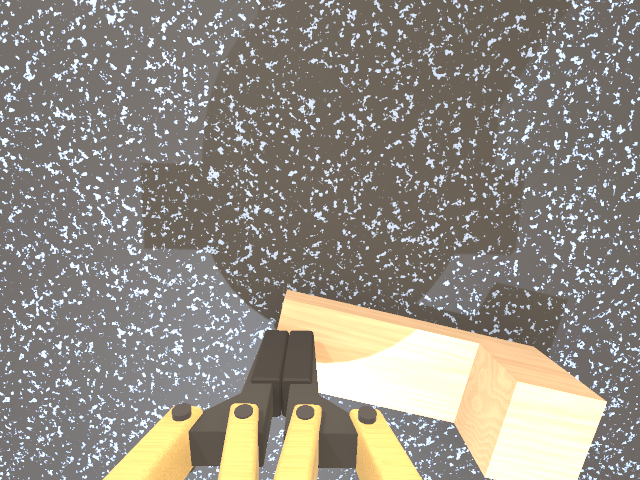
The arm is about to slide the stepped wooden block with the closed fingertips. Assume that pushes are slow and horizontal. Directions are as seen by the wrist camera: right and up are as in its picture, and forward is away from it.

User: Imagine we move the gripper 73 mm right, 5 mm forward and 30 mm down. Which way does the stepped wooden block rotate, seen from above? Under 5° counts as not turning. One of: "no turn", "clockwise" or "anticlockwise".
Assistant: anticlockwise

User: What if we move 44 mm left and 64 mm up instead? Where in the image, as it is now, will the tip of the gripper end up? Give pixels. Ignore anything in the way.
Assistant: [166, 169]

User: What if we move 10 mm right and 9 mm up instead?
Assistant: [317, 320]
